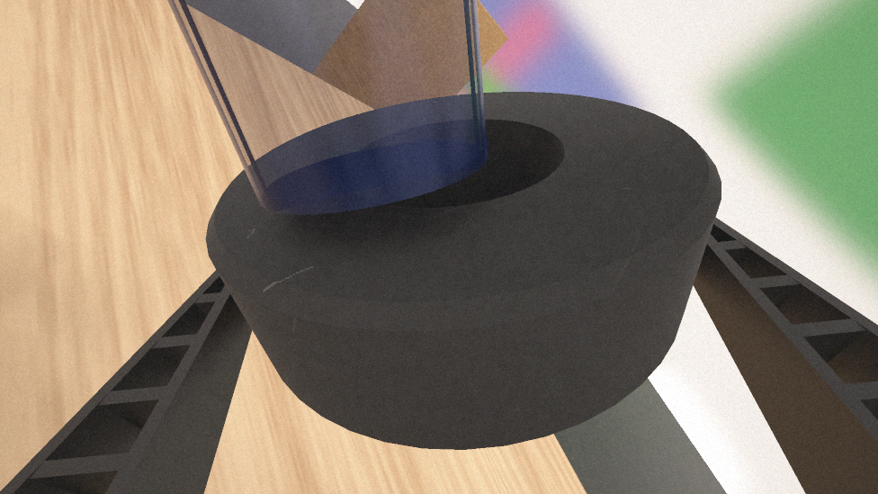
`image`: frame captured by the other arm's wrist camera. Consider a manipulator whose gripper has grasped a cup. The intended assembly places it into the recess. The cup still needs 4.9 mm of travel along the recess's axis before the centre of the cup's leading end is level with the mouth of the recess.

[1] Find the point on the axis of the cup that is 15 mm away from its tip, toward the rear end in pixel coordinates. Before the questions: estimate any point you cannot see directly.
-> [350, 65]
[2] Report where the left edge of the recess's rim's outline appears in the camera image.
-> [342, 170]
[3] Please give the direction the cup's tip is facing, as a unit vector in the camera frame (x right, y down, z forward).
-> [0.15, 0.88, 0.45]
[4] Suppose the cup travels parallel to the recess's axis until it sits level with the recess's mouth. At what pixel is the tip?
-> [384, 200]
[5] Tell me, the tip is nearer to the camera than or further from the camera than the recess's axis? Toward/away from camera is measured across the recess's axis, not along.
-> nearer
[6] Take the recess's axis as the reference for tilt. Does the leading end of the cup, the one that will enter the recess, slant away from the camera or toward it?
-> toward
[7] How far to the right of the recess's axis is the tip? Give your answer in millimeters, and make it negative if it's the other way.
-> -13.3
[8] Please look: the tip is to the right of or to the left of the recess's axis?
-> left
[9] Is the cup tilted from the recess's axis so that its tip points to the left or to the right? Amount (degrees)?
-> right, 1 degree
